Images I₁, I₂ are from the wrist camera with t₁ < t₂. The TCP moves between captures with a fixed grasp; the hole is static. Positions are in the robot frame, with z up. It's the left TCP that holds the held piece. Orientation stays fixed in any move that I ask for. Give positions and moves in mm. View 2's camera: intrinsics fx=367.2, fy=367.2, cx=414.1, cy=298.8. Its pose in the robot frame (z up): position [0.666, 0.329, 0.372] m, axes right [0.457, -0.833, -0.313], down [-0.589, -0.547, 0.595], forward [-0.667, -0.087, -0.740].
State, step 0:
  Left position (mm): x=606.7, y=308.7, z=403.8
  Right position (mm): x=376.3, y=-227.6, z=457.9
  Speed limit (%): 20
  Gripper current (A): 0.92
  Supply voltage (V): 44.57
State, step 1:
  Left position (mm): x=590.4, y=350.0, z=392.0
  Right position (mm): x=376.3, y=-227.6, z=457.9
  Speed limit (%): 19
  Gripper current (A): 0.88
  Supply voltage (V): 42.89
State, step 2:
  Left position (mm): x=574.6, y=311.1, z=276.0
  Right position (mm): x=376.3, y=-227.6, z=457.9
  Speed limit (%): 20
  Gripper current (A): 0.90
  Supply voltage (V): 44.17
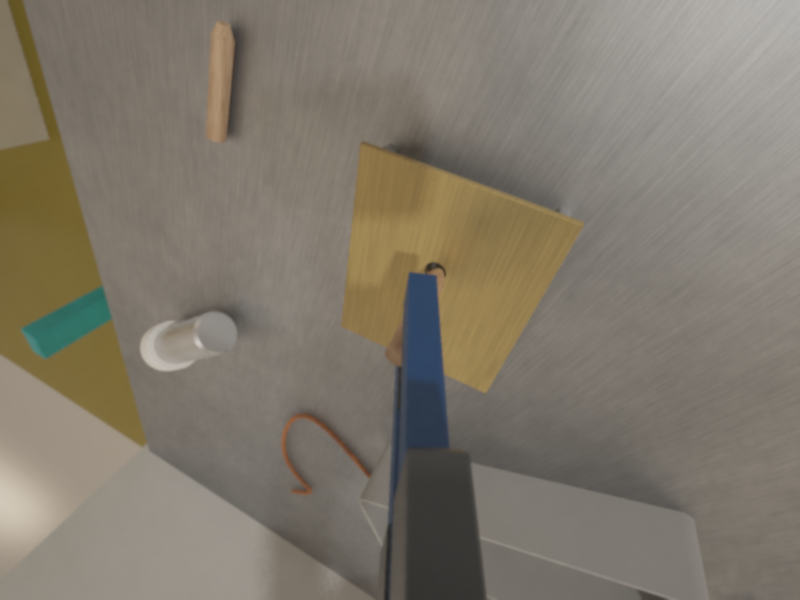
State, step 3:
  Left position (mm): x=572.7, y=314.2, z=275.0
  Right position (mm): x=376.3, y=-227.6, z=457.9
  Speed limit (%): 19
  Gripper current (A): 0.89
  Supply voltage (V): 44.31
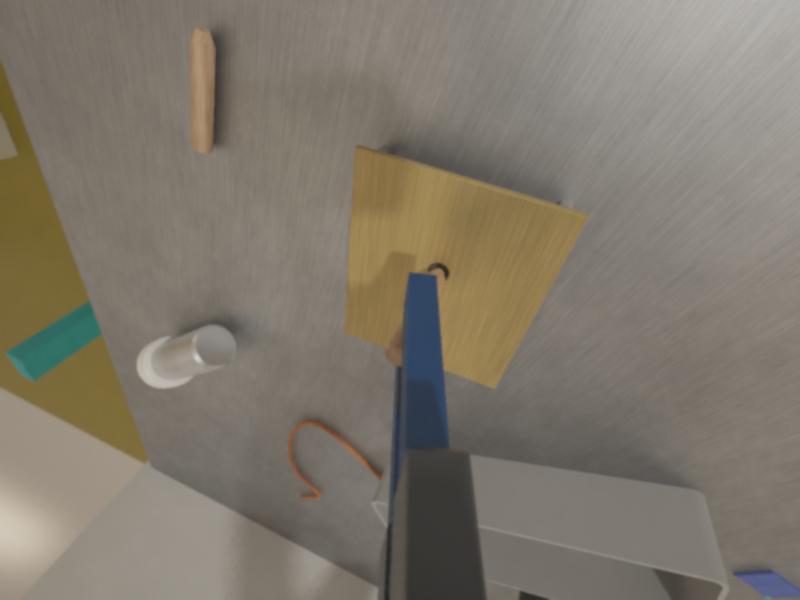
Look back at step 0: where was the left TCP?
x=606.7, y=308.7, z=403.8
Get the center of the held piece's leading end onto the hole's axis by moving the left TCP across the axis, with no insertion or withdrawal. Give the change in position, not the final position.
x=0.1, y=0.0, z=0.0
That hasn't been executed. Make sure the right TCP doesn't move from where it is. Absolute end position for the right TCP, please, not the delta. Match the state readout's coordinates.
x=376.3, y=-227.6, z=457.9
